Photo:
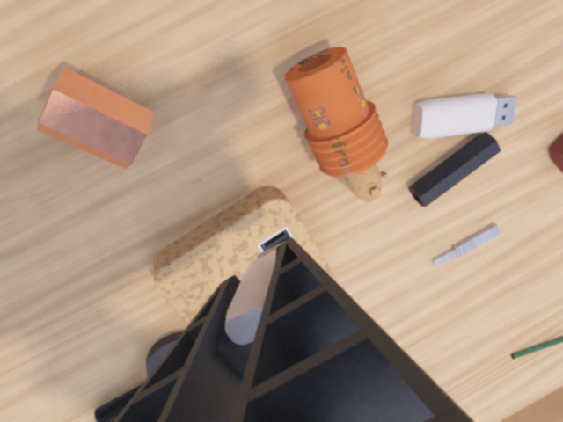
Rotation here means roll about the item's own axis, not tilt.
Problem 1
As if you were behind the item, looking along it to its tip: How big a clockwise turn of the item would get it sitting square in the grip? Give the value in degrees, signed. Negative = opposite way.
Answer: -7.2
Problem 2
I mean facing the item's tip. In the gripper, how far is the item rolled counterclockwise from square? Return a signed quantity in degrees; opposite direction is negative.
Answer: 7.2
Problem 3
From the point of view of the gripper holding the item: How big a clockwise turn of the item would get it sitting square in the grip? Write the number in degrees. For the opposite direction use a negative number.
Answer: -7.2
